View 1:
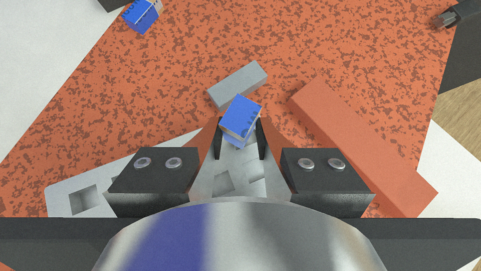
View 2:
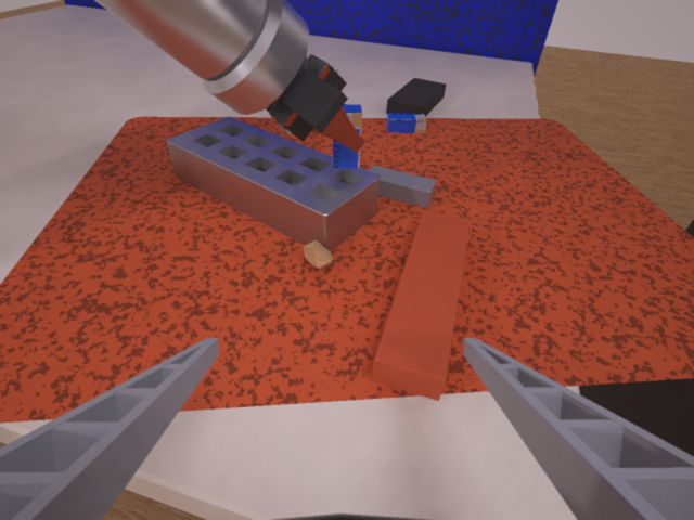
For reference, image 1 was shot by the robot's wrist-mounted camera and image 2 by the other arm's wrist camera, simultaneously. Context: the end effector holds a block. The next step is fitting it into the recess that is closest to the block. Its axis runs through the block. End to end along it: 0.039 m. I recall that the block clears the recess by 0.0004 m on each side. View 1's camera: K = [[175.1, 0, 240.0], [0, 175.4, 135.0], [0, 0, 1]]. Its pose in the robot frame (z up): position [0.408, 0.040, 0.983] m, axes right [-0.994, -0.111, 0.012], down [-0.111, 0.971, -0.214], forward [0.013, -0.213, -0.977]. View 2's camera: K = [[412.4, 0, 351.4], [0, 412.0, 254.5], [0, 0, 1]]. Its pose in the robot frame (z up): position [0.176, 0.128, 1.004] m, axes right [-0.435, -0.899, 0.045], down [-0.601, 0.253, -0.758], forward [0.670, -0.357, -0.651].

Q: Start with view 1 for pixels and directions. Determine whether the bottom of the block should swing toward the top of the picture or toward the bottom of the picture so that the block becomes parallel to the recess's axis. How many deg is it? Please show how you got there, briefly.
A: Bottom at [239, 133]
30 mm back along its center line: [240, 120]
If it were straight, that would be at [240, 120]
The difference has a component of 0.0 px toward the top of the picture
At about 1.82 px/mm, that's 0.0 / 1.82 = 0.0 mm
Its rear end leans asin(0.0 / 30) = 0° that way
=> 0°
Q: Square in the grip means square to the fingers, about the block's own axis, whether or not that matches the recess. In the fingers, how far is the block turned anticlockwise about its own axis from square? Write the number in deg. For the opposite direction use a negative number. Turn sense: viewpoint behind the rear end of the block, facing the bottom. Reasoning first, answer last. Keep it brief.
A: Across its bottom, its midline runs from [231, 128] to [248, 138]
Square in the fingers, that would run from [229, 133] to [250, 133]
So it's rolled about 29° clockwise
=> -29
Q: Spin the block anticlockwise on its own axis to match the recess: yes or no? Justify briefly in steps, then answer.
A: Across its bottom, its midline runs from [231, 128] to [248, 138]
Matched to the recess, that would run from [236, 124] to [243, 142]
So it's rolled about 38° anticlockwise
=> No
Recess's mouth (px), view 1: [244, 136]
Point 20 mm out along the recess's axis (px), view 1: [245, 130]
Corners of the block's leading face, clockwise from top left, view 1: [237, 117], [255, 127], [242, 149], [224, 139]
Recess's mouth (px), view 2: [347, 177]
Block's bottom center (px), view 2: [345, 163]
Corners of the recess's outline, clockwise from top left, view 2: [330, 177], [342, 169], [364, 177], [351, 186]
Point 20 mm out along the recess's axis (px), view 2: [348, 151]
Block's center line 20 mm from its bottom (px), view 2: [346, 136]
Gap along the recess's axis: 9.3 mm
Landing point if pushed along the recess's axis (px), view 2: [345, 175]
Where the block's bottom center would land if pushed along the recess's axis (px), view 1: [239, 136]
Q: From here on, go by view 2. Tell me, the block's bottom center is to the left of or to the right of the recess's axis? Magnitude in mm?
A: 1.6 mm left
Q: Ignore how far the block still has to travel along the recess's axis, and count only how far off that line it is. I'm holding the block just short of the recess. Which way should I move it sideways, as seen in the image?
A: Right.
